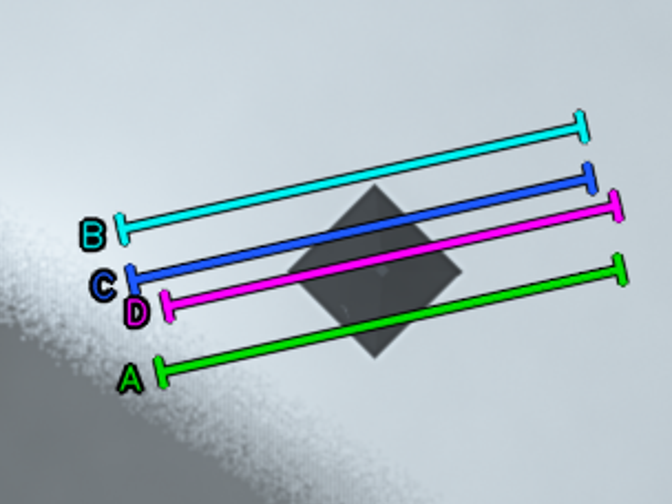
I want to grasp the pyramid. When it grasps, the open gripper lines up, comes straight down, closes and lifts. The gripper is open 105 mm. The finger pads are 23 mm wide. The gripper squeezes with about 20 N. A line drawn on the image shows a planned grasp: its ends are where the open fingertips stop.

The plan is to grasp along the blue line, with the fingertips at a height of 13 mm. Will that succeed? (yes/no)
no
